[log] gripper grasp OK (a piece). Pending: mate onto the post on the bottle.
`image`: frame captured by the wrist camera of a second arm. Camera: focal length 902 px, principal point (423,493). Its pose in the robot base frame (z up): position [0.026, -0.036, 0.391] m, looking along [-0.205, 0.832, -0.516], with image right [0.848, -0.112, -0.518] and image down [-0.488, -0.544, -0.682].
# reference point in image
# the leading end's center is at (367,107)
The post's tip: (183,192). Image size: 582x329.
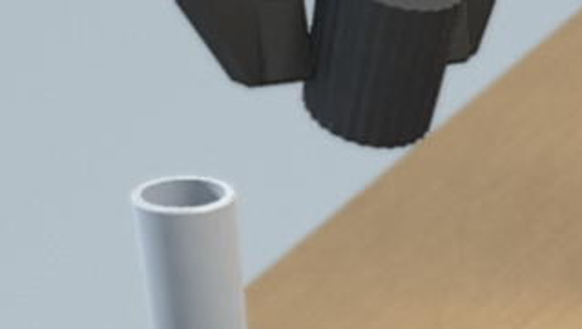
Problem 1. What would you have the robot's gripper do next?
Tilt the piece's tail end 9° to the left and 19° away from the viewer, pivoting on its leading end. Move the piece 22 mm to the left and 19 mm toward the viewer. Then push it straight on.

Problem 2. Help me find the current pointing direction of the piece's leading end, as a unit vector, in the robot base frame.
[-0.63, 0.38, -0.67]

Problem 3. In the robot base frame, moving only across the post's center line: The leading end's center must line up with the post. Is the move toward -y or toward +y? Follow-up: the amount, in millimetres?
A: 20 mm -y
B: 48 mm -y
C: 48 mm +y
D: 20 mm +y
A

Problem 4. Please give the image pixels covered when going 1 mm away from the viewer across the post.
3.3

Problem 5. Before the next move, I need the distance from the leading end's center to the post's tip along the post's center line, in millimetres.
4

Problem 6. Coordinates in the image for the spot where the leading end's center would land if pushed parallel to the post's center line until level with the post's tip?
(367,140)

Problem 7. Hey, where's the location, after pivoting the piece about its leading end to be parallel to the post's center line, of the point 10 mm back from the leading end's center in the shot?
(367,20)
